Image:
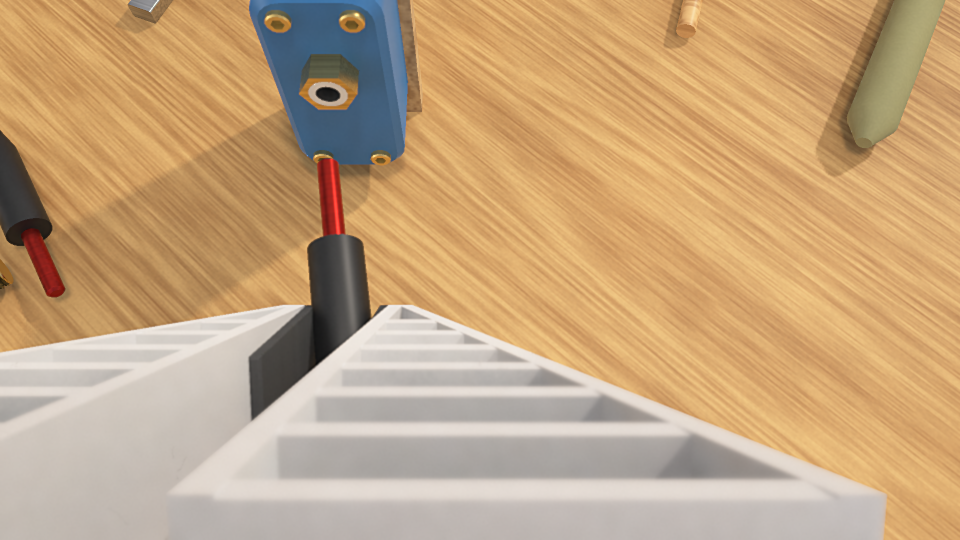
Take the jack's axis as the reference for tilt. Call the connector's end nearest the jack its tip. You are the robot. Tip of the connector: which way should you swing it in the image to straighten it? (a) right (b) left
a

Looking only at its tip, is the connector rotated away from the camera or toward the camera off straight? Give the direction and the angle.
Away from the camera, 4°

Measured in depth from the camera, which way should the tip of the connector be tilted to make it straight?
Toward the camera

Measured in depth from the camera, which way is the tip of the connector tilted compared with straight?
Away from the camera

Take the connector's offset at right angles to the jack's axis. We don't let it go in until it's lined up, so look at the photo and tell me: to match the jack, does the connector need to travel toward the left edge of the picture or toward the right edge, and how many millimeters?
Toward the left edge, 1 mm
